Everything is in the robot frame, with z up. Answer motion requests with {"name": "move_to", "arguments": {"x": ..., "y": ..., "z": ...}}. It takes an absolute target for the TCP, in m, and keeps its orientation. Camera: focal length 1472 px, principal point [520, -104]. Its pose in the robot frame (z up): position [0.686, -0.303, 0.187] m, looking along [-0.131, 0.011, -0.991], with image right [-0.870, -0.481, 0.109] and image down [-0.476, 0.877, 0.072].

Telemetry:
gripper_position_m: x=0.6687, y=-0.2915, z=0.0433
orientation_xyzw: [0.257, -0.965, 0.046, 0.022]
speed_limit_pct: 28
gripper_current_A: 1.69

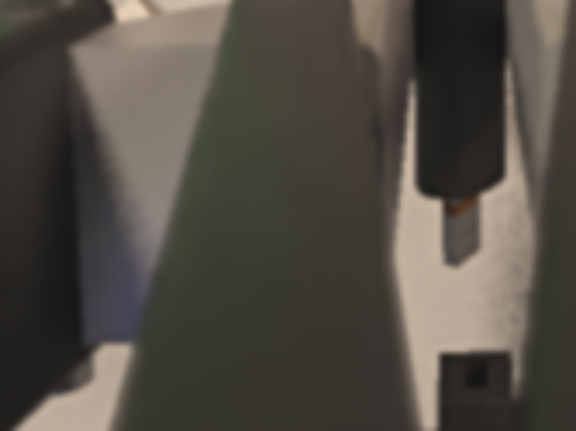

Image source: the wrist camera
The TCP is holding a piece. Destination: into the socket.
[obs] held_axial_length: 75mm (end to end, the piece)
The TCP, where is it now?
x=0.6687, y=-0.2915, z=0.0433
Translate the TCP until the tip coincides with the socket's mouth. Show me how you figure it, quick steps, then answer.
Now at x=0.6687, y=-0.2915, z=0.0433
Move by x=-0.0059, y=0.0086, z=0.0043
x: 0.6687 - 0.0059 = 0.6628
y: -0.2915 + 0.0086 = -0.2829
z: 0.0433 + 0.0043 = 0.0476
Answer: {"name": "move_to", "arguments": {"x": 0.6628, "y": -0.2829, "z": 0.0476}}
